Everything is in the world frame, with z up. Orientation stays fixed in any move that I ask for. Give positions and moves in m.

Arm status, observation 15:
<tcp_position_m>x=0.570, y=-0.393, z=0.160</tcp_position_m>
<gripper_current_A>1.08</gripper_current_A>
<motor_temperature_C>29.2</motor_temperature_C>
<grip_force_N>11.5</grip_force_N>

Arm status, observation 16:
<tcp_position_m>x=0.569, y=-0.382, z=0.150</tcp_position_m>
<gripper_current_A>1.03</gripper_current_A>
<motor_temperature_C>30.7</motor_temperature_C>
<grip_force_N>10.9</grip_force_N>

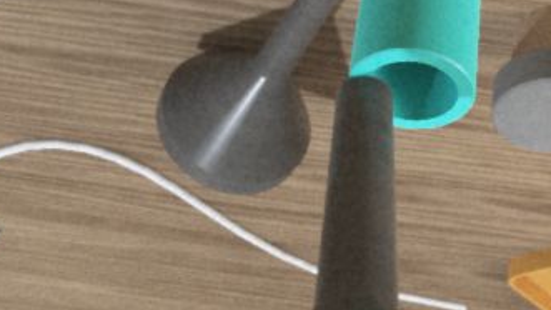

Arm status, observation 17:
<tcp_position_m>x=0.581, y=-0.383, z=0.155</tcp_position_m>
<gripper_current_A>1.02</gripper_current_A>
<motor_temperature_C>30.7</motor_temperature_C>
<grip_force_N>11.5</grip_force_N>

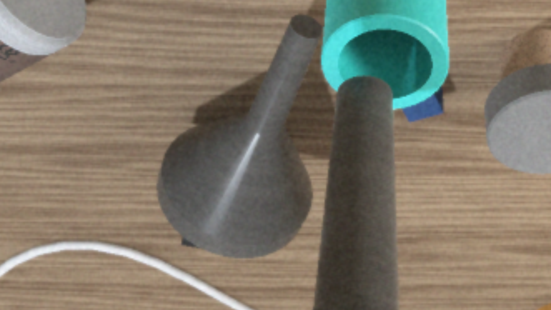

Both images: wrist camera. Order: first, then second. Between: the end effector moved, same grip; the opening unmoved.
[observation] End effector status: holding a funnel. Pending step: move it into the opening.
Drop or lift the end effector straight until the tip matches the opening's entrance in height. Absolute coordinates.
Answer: x=0.581, y=-0.383, z=0.151

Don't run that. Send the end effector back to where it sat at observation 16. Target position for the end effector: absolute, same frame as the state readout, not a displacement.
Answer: x=0.569, y=-0.382, z=0.150

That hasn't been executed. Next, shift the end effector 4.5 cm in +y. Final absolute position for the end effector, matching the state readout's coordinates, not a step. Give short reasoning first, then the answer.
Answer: Now at x=0.581, y=-0.383, z=0.155
Move by x=0.000, y=0.045, z=0.000
x: 0.581 + 0.000 = 0.581
y: -0.383 + 0.045 = -0.338
z: 0.155 + 0.000 = 0.155
Final answer: x=0.581, y=-0.338, z=0.155
